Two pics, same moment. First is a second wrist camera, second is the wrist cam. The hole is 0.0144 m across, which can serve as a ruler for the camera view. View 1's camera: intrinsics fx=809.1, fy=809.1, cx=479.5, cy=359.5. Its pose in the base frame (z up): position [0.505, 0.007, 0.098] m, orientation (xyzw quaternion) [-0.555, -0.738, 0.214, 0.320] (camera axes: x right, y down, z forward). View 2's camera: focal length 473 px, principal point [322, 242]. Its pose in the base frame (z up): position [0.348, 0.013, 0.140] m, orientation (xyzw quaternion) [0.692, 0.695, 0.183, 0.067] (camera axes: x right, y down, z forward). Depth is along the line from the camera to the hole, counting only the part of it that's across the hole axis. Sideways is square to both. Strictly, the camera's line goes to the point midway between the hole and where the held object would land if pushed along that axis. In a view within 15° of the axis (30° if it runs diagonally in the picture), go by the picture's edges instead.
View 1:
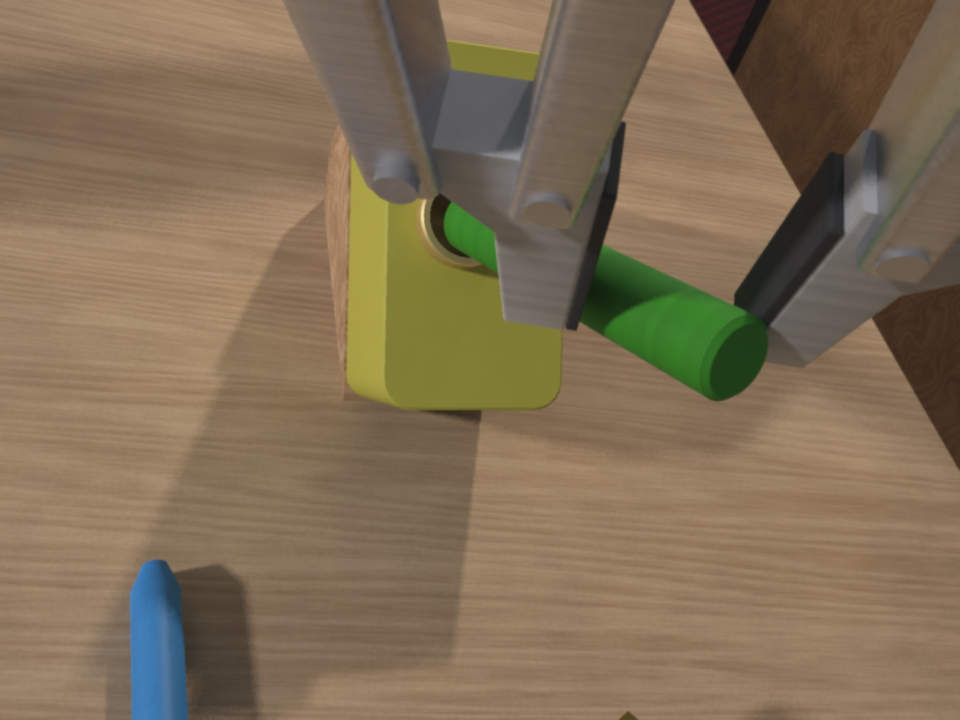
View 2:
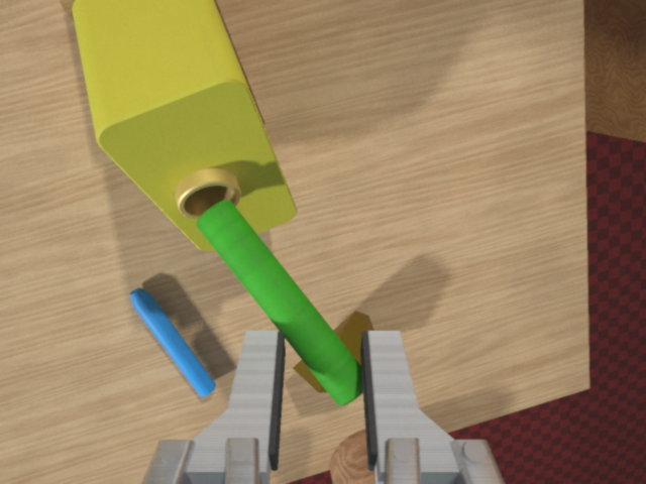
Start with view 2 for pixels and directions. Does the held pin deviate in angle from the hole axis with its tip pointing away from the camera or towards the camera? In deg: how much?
21° towards

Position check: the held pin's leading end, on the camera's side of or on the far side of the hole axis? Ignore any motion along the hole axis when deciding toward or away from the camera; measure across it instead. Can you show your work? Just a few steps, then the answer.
View 2: tip at [212, 211], hole at [210, 202]
View 1: tip at [469, 218], hole at [468, 218]
Let g be the gap along the axis, d the offset away from view 2's camera, and s the offset to the right in view 2
s ≈ -0.4 mm
In view 2 it looks 2.5 mm out along the axis: 0.83 g + 0.56 d = 2.5
In view 1 it looks 0.2 mm out along the axis: 0.33 g - 0.65 d + 0.68 s = 0.2
Solving: g = 2.6 mm, d = 0.6 mm
Answer: Far side

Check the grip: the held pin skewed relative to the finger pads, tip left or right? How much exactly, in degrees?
38° left

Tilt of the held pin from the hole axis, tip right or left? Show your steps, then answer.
Tip at [212, 211]
50 mm back along its center line: [326, 355]
If it were straight, that would be at [265, 389]
The difference has a component of 72.5 px right
At about 4.04 px/mm, that's 72.5 / 4.04 = 17.9 mm
Its tail end leans asin(17.9 / 50) = 21° that way, so its tip points left
Answer: Left
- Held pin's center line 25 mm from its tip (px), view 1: [552, 262]
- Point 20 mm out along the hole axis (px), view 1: [504, 197]
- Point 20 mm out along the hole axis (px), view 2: [229, 264]
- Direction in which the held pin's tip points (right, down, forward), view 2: [-0.62, -0.78, 0.01]
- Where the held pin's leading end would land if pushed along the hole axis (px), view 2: [209, 203]
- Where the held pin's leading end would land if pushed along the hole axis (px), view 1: [465, 221]

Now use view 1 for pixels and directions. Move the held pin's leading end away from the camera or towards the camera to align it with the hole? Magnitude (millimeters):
0.7 mm away

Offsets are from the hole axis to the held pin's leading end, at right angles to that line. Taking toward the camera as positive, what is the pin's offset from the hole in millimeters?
0.7 mm
